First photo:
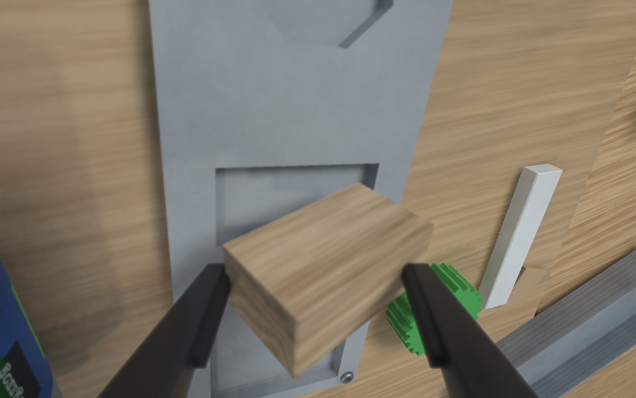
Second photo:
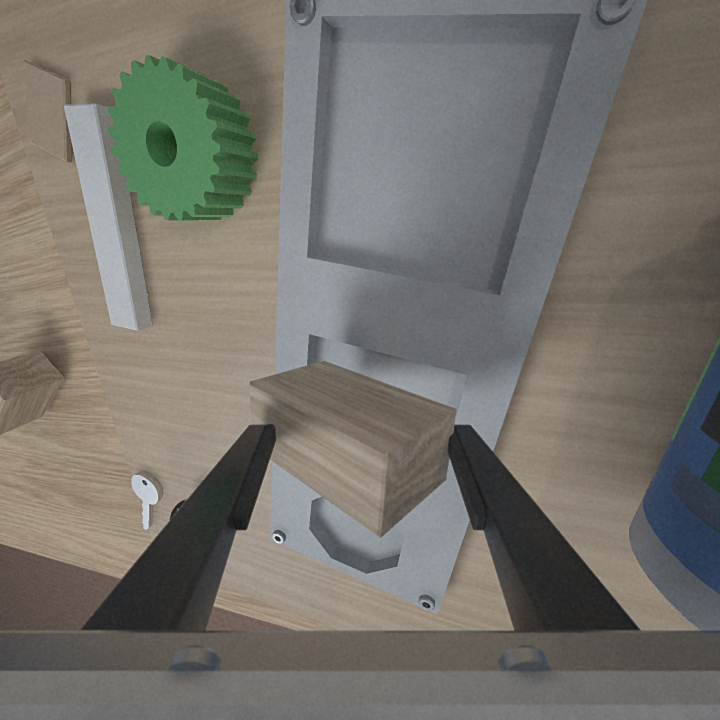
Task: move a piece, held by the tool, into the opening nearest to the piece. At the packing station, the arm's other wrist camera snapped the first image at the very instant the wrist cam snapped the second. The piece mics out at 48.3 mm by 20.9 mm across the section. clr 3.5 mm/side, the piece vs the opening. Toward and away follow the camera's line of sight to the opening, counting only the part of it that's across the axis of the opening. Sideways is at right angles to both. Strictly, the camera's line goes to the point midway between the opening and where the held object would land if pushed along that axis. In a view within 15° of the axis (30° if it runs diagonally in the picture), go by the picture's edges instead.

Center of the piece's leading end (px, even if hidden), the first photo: (297, 237)
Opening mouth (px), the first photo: (300, 203)
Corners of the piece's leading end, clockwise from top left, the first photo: (223, 244), (355, 183), (349, 232), (230, 299)
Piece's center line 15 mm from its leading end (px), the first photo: (333, 265)
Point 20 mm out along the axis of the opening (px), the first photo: (321, 236)
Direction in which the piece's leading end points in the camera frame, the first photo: [-0.67, -0.44, 0.60]
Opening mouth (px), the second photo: (377, 390)
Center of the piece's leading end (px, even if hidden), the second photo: (379, 413)
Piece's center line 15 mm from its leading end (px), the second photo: (344, 430)
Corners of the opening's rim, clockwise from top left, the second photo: (308, 334), (467, 375), (447, 447), (304, 401)
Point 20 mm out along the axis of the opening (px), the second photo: (356, 418)
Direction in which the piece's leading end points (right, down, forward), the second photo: [0.67, -0.20, 0.72]
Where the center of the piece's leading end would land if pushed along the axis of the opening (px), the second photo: (394, 390)
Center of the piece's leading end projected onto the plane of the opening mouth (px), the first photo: (282, 209)
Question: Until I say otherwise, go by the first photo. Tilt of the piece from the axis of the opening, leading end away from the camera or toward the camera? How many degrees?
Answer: 13° toward
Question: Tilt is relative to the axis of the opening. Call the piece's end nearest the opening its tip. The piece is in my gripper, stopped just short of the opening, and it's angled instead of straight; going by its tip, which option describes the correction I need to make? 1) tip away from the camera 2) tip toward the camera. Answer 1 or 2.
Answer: 1
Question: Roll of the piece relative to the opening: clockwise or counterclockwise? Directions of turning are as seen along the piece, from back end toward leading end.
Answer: Counterclockwise
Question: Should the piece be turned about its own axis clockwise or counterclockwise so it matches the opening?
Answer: Clockwise
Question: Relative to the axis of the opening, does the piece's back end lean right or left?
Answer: Right
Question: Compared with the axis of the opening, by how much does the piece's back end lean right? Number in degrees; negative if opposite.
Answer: 18
